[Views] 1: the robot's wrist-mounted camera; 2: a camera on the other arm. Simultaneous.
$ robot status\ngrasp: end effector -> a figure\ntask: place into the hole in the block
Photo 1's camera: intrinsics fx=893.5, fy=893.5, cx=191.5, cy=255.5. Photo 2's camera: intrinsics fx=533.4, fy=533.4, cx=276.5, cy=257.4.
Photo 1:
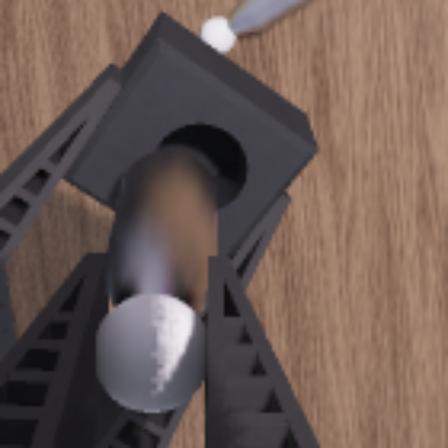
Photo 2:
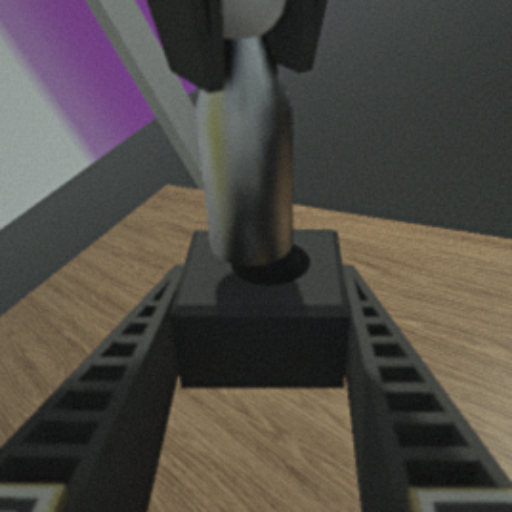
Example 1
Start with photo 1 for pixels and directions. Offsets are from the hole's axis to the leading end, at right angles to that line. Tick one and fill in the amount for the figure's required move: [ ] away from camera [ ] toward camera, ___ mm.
Toward camera, 1.9 mm
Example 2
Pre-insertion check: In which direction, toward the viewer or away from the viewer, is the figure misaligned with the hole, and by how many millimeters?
Away from the viewer, 1.9 mm
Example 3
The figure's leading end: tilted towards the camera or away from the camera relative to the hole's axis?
Towards
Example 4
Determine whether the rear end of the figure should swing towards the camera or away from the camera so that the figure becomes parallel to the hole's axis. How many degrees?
Towards, 2°
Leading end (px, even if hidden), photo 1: (168, 194)
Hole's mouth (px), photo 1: (199, 169)
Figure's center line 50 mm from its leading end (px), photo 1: (154, 329)
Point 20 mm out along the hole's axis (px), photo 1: (200, 208)
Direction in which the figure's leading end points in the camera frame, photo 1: [0.02, -0.49, 0.87]
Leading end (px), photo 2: (251, 242)
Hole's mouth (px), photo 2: (270, 261)
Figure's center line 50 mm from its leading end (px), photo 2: (239, 24)
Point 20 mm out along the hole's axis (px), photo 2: (268, 193)
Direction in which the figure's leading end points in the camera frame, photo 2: [0.02, 0.81, 0.59]
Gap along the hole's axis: 0.0091 m
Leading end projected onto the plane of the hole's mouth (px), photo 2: (253, 273)
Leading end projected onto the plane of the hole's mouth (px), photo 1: (169, 177)
